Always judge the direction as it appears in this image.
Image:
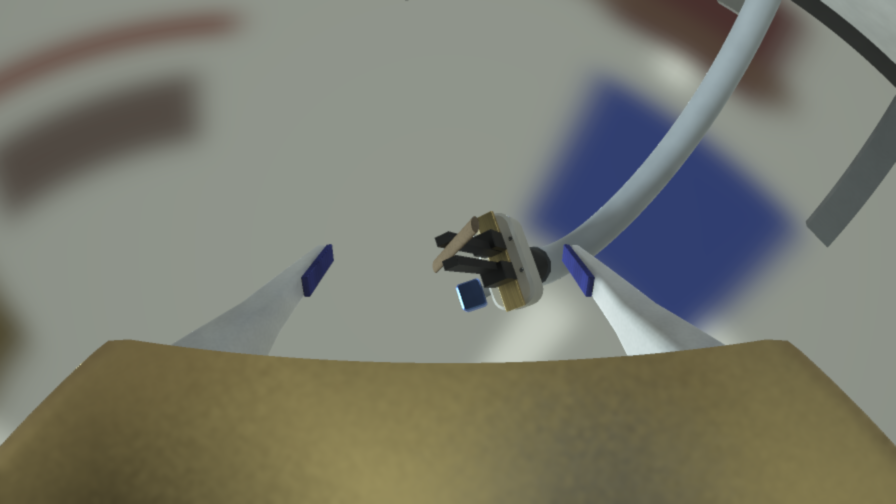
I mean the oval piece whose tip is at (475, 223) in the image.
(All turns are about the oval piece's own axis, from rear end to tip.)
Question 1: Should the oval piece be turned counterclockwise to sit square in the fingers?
Yes
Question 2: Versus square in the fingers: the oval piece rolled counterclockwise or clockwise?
Clockwise
